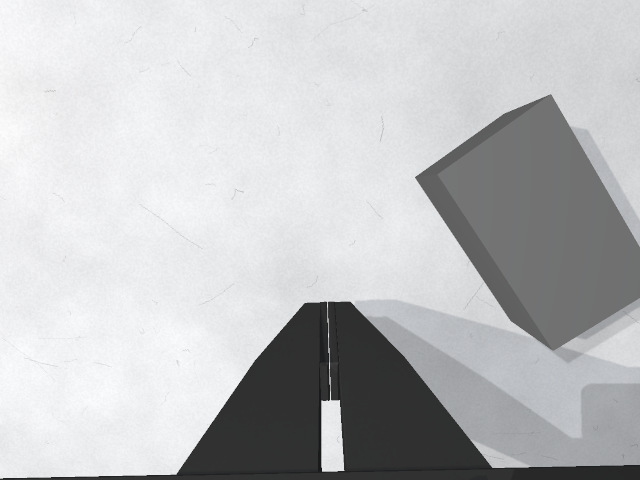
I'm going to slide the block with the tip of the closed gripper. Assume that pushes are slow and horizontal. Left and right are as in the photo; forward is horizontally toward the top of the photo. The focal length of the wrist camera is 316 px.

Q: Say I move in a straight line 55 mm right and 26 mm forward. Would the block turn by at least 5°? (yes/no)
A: no

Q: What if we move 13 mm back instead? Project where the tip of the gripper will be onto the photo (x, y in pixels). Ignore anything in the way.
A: [327, 353]

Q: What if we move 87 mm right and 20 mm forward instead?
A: [610, 256]

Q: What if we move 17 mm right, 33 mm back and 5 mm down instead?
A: [374, 400]

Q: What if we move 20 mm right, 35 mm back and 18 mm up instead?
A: [399, 460]
